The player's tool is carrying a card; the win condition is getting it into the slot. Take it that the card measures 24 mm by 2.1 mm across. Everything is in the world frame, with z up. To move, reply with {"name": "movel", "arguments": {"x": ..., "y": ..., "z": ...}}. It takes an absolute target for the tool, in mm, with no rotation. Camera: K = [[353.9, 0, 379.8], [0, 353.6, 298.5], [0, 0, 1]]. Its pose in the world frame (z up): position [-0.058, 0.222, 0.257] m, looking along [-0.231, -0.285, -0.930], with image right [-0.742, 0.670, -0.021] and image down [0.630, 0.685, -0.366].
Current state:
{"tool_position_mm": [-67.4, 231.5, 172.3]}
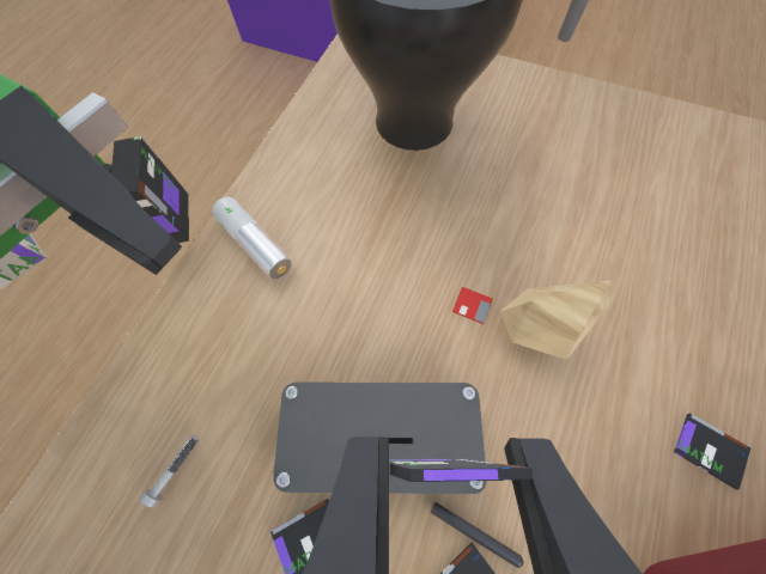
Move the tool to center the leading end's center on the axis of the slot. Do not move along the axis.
{"name": "movel", "arguments": {"x": -65.0, "y": 222.4, "z": 172.3}}
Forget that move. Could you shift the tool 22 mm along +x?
{"name": "movel", "arguments": {"x": -45.4, "y": 231.5, "z": 172.3}}
